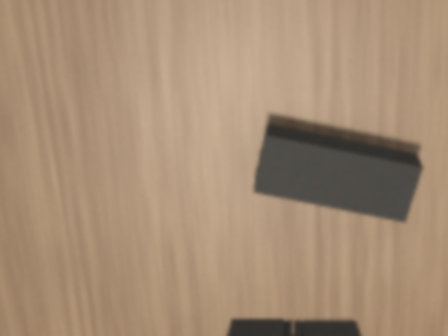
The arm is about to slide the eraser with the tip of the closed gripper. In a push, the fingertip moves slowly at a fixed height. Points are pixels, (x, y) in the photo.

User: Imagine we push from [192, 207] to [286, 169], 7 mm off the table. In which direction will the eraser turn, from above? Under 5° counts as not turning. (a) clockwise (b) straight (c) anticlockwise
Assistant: a
